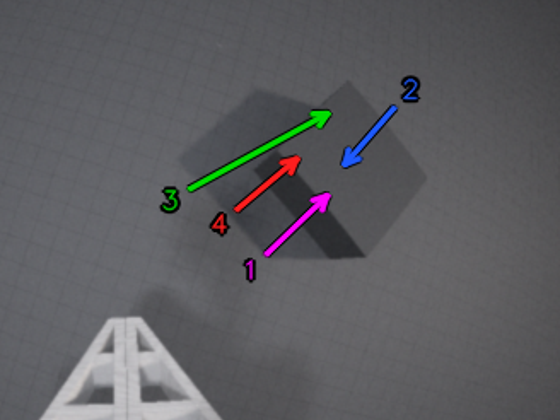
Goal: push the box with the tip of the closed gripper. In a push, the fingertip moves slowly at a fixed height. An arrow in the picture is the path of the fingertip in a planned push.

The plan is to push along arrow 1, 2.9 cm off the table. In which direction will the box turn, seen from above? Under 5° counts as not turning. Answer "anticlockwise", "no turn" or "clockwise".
no turn
